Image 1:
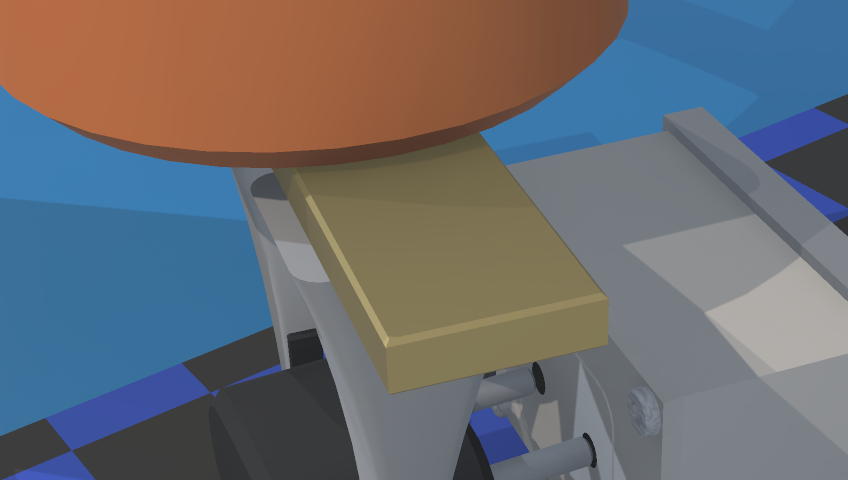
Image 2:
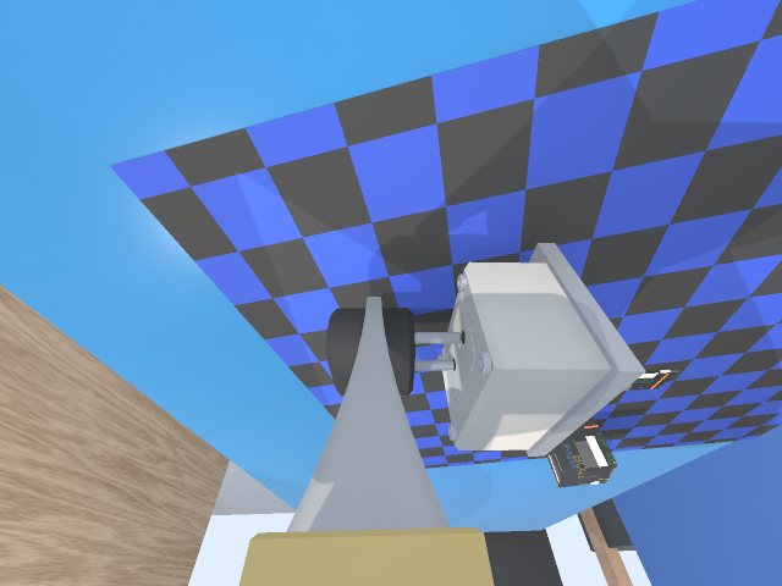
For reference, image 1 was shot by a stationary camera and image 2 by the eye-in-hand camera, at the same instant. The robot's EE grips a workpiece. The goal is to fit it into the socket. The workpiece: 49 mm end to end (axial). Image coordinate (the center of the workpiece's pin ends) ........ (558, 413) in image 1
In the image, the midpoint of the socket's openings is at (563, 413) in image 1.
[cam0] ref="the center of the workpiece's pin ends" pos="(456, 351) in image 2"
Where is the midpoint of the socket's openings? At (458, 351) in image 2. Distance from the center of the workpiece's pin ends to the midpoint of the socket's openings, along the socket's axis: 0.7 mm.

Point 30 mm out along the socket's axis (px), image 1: (371, 462)
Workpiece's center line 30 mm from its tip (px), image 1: (370, 472)
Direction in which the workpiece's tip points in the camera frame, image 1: [0.92, -0.25, 0.29]
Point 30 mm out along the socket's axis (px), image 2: (383, 351)
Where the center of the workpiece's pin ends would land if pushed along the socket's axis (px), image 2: (458, 351)
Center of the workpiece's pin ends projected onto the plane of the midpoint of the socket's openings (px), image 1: (563, 412)
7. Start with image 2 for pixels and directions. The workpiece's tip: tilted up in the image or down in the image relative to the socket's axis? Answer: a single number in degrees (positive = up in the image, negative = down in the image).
1
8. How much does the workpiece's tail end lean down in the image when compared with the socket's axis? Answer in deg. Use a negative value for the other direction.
1
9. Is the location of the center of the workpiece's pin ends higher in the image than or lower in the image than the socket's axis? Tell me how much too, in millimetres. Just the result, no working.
Lower, 0.1 mm
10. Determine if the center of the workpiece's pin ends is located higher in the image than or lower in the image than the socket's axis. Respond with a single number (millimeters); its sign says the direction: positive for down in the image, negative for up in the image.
0.1
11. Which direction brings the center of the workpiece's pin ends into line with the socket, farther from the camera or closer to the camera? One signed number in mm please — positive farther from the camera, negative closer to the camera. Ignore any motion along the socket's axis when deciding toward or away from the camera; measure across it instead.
0.1
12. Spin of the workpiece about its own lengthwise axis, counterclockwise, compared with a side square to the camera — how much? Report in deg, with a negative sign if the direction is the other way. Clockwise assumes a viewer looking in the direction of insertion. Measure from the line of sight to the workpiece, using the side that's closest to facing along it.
34
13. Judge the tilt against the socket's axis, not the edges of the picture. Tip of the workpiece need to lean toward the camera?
No
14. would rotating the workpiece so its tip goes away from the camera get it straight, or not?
yes
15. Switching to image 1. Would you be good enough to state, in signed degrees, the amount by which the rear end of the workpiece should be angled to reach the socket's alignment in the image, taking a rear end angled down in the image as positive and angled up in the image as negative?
-3°
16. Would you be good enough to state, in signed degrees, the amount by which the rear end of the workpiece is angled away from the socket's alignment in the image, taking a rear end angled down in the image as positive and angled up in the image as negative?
+3°
